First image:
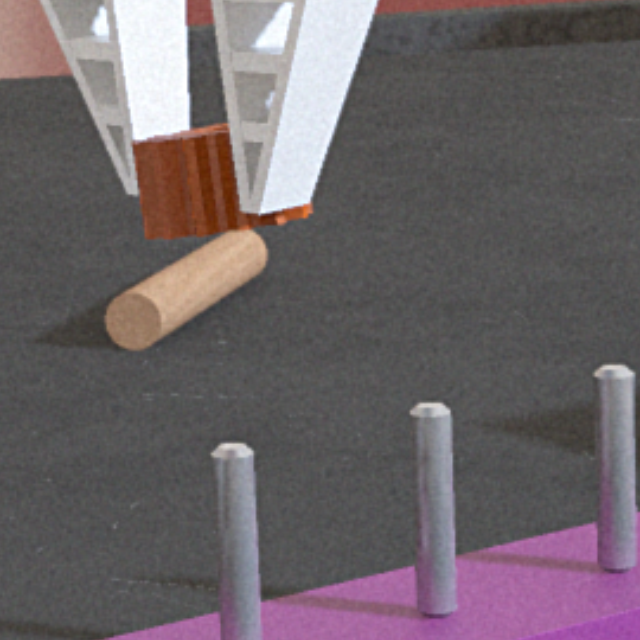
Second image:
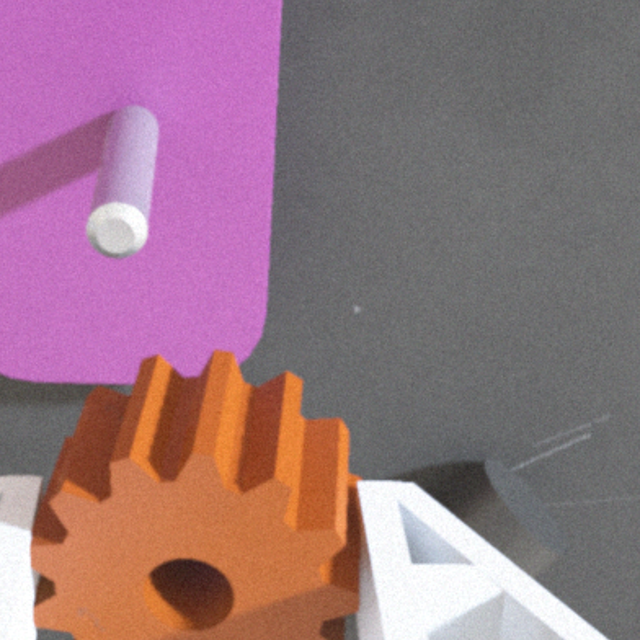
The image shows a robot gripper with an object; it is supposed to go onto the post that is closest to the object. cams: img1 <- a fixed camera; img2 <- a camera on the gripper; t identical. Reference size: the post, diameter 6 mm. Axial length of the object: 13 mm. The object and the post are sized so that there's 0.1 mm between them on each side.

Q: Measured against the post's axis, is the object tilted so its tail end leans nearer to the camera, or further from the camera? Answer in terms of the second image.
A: Further

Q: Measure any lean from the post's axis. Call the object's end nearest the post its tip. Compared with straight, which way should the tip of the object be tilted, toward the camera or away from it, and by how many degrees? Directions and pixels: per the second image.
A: Away from the camera, 2°

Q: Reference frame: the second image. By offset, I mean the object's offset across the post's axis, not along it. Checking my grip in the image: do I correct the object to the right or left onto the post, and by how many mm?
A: Left, 9.8 mm

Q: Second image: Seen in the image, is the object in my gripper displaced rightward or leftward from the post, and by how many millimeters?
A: Rightward, 9.8 mm

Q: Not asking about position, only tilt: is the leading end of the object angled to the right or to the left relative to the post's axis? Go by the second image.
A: Right

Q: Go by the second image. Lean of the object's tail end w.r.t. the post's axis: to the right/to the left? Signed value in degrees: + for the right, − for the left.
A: -6

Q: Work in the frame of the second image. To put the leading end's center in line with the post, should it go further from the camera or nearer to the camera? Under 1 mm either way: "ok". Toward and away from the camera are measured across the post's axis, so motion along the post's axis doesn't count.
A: Nearer

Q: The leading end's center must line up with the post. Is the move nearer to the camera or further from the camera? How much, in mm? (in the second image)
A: Nearer, 4.9 mm
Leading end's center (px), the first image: x=228, y=225
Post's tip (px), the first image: x=232, y=446
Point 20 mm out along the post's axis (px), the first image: x=225, y=310
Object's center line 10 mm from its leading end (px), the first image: x=217, y=153
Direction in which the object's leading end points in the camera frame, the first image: [0.16, 0.98, 0.12]
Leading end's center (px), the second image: x=210, y=479
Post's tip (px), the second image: x=116, y=235
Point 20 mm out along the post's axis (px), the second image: x=100, y=329
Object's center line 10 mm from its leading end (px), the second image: x=194, y=563
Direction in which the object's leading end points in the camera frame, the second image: [0.11, -0.41, 0.90]
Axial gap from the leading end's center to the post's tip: 33.9 mm
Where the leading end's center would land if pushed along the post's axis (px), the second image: x=210, y=287
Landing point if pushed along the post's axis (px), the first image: x=239, y=463

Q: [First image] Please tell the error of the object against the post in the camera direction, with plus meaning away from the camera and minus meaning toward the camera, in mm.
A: -10.9 mm

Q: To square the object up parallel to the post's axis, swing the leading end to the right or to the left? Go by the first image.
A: Left

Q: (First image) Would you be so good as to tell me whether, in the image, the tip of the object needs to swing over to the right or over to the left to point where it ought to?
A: It needs to swing 5° over to the left.
